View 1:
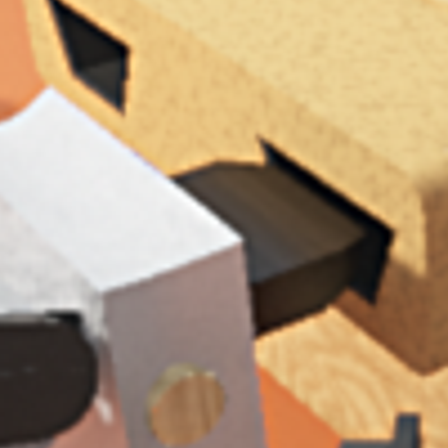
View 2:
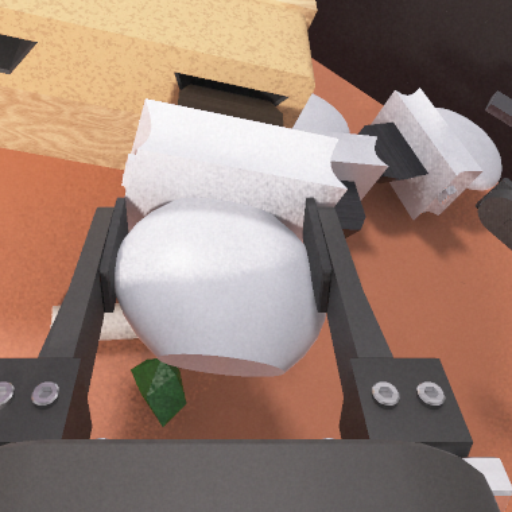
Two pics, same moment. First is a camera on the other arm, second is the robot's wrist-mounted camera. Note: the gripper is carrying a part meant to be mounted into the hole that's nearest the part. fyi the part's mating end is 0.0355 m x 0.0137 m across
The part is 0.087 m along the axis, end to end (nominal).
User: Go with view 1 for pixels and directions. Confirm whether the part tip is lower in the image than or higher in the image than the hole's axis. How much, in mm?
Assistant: 0 mm
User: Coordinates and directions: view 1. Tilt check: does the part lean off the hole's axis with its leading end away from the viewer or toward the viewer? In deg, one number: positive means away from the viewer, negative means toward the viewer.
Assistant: 0
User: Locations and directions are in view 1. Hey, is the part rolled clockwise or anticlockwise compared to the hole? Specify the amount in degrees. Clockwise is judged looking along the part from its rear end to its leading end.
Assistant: 0°
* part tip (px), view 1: (319, 228)
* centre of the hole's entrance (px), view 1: (327, 227)
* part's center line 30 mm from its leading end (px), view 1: (131, 298)
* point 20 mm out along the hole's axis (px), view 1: (205, 273)
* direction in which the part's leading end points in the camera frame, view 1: [0.77, -0.30, 0.57]
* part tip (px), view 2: (226, 103)
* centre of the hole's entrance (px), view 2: (225, 101)
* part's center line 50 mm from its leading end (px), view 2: (224, 229)
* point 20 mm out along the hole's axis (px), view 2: (225, 145)
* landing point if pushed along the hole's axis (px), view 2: (226, 100)
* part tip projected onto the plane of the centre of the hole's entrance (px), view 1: (326, 226)
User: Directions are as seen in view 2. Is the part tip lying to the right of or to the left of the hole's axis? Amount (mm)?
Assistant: 0 mm
